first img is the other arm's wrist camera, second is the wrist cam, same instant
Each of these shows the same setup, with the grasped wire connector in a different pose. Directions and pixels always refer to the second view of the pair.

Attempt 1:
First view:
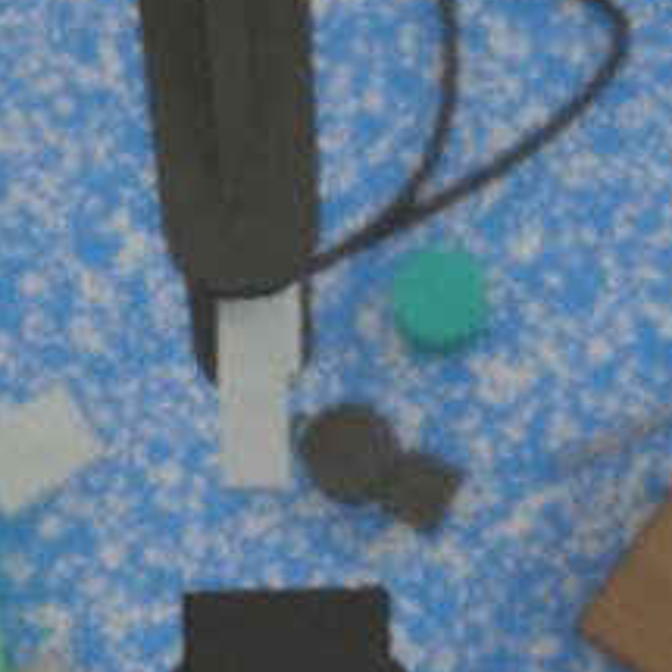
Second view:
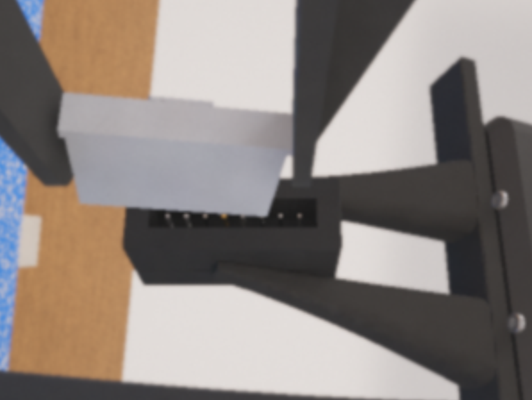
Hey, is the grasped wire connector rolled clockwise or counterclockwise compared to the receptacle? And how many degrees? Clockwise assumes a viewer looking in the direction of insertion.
0°
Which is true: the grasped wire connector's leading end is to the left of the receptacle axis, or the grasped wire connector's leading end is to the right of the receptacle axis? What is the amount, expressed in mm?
11 mm left
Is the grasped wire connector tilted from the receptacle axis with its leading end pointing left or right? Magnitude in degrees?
9° left
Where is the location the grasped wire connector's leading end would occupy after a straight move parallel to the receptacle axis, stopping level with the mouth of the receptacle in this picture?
(184, 224)
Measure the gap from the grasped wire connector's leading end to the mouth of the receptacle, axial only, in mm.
14

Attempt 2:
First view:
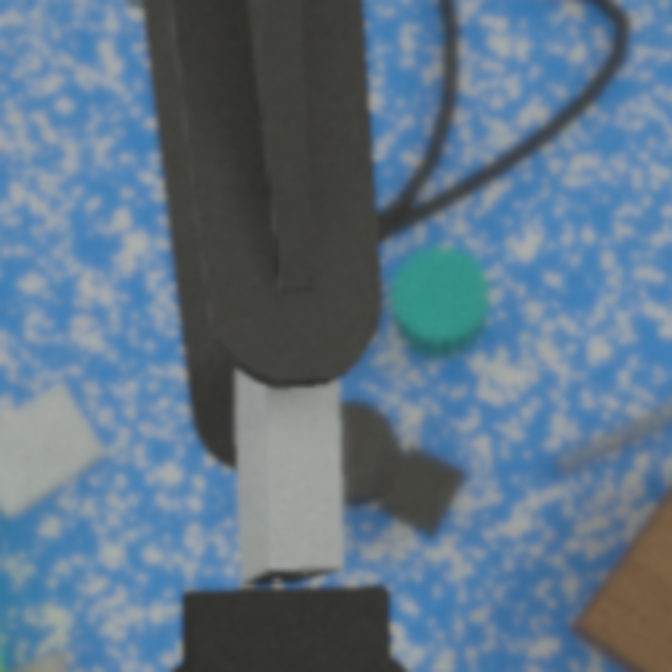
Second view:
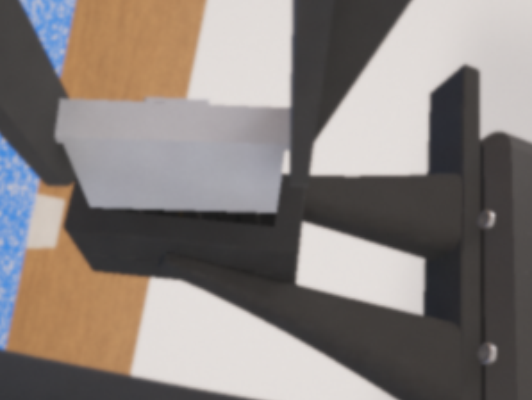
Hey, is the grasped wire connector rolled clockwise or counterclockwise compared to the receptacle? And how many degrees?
6° counterclockwise
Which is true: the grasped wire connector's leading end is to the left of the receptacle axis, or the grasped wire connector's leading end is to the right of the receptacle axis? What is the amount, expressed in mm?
0 mm
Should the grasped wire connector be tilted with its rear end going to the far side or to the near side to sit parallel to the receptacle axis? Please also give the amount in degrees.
1° to the far side
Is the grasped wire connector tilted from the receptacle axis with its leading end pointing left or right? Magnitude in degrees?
3° left
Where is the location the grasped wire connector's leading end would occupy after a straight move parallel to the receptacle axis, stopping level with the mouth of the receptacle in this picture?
(186, 202)
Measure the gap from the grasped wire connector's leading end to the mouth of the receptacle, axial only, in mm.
3

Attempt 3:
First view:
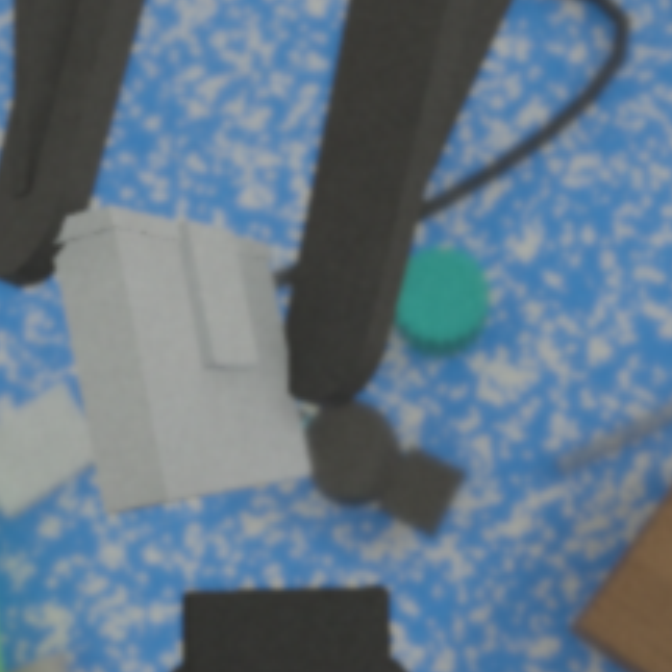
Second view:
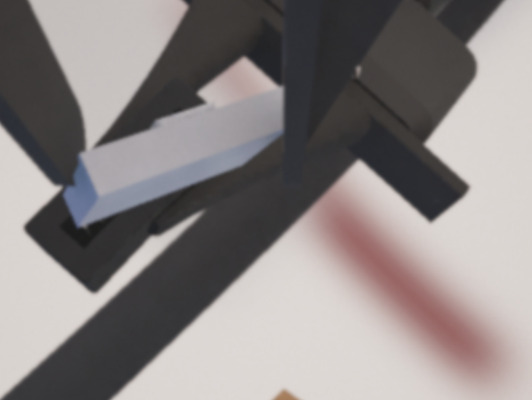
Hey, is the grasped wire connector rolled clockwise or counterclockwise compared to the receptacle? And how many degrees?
23° clockwise
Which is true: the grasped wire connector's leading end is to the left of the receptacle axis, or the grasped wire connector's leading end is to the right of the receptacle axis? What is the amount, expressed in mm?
5 mm right
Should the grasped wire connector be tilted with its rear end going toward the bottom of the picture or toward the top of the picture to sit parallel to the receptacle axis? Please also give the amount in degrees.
1° down
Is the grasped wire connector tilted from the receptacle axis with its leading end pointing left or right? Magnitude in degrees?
14° left
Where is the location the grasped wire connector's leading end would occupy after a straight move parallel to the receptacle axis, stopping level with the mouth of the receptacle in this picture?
(157, 194)
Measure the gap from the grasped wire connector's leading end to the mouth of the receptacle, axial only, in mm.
12
